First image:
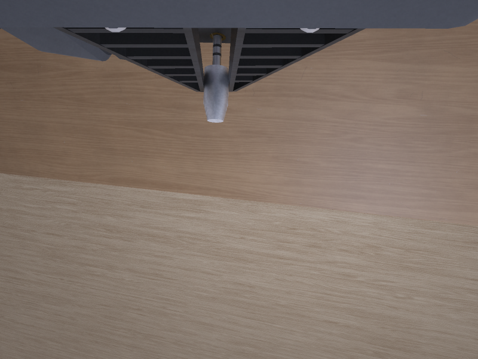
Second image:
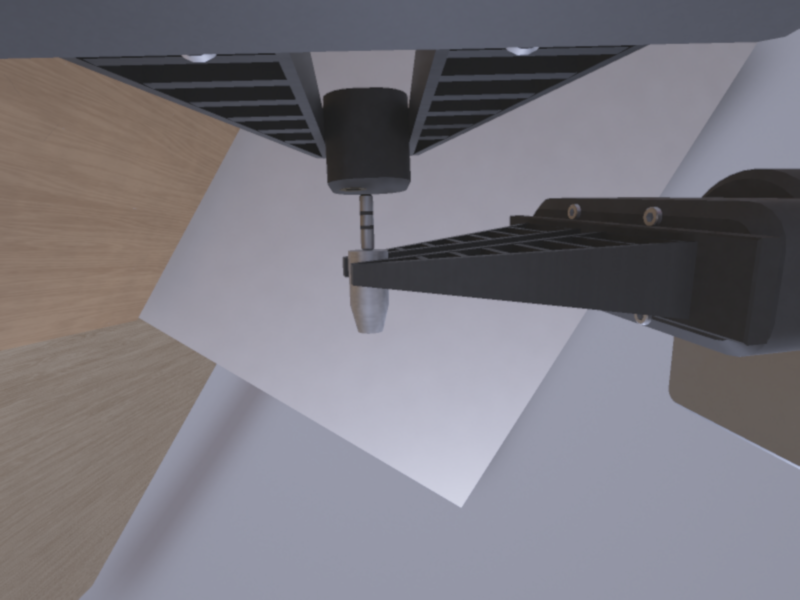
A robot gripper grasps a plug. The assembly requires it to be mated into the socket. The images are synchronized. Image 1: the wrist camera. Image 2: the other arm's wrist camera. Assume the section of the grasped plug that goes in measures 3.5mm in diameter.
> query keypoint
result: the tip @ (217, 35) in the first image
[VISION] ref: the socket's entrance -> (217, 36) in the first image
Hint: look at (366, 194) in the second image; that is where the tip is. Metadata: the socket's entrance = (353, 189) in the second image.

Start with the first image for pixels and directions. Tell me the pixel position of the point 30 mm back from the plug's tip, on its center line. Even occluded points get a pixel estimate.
(215, 108)
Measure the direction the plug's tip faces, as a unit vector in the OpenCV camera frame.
[0.02, -1.00, 0.02]
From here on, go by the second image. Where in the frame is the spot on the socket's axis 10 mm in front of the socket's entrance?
(355, 230)
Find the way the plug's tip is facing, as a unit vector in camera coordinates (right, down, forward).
[-0.02, -0.99, -0.16]
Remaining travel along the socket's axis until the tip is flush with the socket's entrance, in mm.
1 mm
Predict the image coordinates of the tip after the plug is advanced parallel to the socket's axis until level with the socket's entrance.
(365, 189)
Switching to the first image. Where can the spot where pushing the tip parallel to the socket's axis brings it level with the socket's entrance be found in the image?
(217, 32)
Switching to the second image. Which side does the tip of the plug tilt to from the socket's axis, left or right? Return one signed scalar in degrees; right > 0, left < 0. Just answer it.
1
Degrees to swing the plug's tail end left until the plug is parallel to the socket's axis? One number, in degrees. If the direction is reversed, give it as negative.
-1
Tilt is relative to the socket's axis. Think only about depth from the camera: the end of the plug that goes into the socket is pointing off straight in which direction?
Toward the camera
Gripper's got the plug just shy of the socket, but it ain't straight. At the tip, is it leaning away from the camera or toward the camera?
Toward
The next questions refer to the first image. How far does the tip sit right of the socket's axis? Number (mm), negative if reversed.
0
